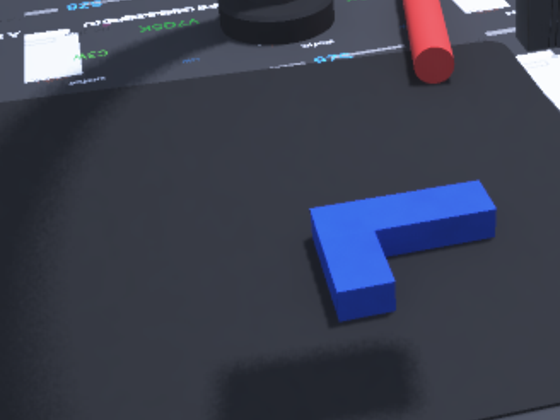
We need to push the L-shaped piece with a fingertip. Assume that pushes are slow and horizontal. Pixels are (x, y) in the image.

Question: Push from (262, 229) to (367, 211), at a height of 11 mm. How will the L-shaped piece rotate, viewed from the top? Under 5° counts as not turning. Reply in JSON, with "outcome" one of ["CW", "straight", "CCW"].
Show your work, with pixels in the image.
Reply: In the image, it goes mostly right.
The center of mass is at (389, 238).
The push's line passes above the center of mass.
Pushing right, above the center of mass, turns it clockwise.
Answer: {"outcome": "CW"}
